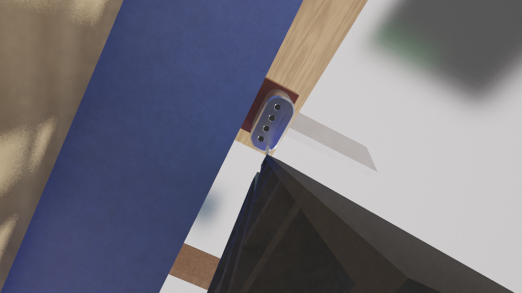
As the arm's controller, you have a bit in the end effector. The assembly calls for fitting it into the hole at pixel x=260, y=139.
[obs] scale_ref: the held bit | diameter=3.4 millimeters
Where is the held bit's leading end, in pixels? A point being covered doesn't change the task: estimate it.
(268, 147)
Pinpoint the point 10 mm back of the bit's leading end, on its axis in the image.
(268, 153)
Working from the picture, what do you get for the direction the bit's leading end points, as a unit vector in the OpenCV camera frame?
[0.03, -0.30, 0.95]
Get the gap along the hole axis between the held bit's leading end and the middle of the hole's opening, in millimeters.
3 mm
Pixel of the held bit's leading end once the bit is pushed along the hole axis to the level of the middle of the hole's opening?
(268, 146)
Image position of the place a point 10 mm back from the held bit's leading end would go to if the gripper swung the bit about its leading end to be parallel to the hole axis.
(268, 153)
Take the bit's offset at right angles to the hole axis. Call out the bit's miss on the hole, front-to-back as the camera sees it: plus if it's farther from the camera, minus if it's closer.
+5 mm
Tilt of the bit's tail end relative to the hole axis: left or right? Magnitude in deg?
0 deg
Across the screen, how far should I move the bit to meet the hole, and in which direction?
5 mm to the left
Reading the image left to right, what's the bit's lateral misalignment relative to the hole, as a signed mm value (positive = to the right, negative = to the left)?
+5 mm
